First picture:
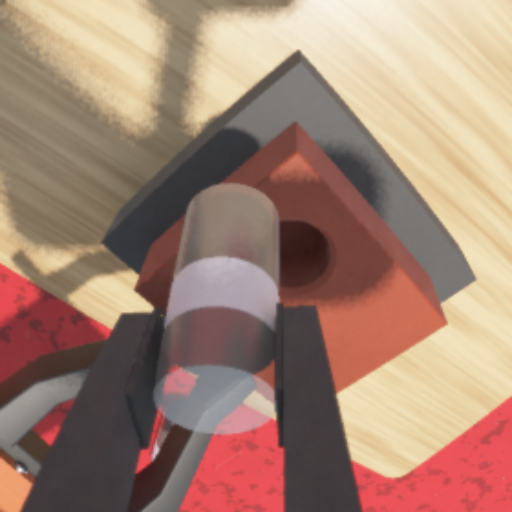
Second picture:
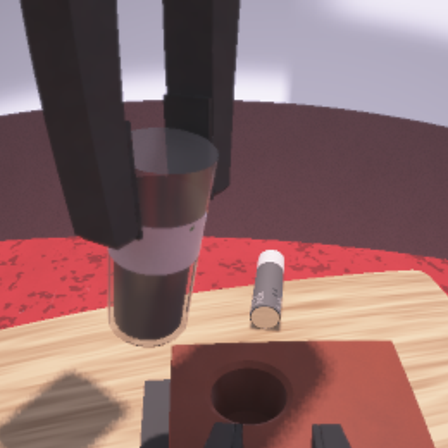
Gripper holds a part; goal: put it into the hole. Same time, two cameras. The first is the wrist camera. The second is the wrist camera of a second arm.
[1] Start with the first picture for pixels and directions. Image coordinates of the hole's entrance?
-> x=291, y=258
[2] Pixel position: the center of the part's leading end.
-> x=232, y=219
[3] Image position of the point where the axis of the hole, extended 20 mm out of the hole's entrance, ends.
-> x=292, y=291
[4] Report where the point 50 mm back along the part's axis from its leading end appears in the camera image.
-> x=217, y=371
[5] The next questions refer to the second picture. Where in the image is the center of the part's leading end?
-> x=147, y=318
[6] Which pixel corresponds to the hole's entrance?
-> x=249, y=390
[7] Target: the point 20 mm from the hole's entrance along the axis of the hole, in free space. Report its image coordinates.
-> x=251, y=347
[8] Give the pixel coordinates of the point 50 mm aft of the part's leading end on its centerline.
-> x=161, y=176
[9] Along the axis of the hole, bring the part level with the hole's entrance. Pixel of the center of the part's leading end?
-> x=156, y=381
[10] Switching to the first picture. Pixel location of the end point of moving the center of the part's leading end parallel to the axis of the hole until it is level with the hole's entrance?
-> x=239, y=179
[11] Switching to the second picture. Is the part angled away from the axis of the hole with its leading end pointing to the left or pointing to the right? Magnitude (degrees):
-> Left, 9.0°
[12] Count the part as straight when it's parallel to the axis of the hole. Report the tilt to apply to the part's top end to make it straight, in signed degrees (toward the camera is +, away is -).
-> -8.1°
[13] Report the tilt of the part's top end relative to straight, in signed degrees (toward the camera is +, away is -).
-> +8.1°
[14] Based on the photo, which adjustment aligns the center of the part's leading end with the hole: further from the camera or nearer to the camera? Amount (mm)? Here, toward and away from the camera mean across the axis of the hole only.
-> Nearer, 6.9 mm
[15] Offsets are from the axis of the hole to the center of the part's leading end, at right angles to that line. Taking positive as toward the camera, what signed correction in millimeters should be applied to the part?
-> +6.9 mm
